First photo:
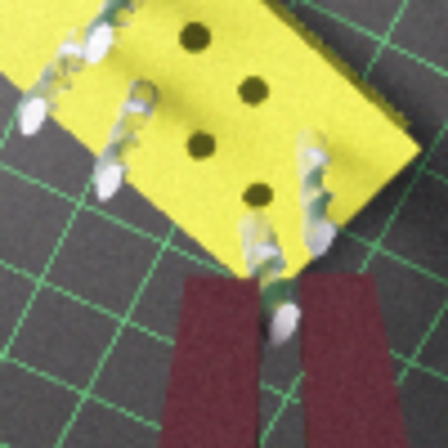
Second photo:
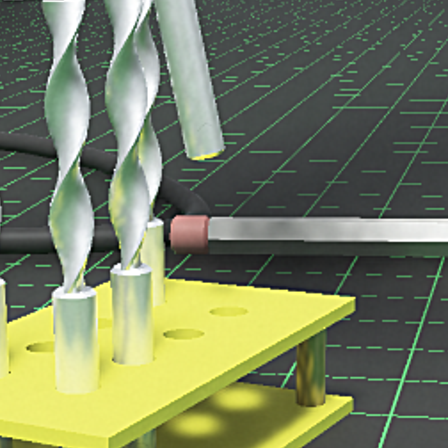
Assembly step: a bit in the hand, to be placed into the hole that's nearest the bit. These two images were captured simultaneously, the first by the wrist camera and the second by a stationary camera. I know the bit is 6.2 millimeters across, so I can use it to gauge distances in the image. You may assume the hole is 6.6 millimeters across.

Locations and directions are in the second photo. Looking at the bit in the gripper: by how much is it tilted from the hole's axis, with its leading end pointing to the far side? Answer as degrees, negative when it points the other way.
0

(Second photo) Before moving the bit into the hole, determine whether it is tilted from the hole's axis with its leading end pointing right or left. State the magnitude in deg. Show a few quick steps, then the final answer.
Leading end at (206, 155)
20 mm back along its center line: (180, 32)
If it were straight, that would be at (205, 29)
The difference has a component of 24.5 px left
At about 6.36 px/mm, that's 24.5 / 6.36 = 3.9 mm
Its rear end leans asin(3.9 / 20) = 11° that way, so its leading end points right
=> right, 11°
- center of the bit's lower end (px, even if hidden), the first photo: (256, 226)
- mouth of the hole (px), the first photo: (258, 196)
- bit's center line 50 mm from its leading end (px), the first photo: (272, 287)
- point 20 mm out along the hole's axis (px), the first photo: (257, 232)
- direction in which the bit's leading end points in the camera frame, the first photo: [-0.06, -0.10, 0.99]
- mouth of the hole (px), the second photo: (228, 311)
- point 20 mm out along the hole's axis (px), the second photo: (227, 192)
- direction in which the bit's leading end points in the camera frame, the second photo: [0.23, 0.94, 0.26]
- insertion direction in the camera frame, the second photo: [0.04, 0.96, 0.29]
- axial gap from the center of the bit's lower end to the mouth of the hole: 26.2 mm
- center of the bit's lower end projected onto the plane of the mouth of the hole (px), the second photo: (208, 313)
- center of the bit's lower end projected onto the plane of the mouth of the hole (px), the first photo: (257, 180)

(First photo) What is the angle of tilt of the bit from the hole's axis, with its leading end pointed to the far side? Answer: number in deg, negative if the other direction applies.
11

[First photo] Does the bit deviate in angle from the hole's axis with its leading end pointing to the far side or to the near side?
far side

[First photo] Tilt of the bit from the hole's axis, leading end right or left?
left

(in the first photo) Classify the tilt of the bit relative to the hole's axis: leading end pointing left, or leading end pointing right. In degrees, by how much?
left, 3°
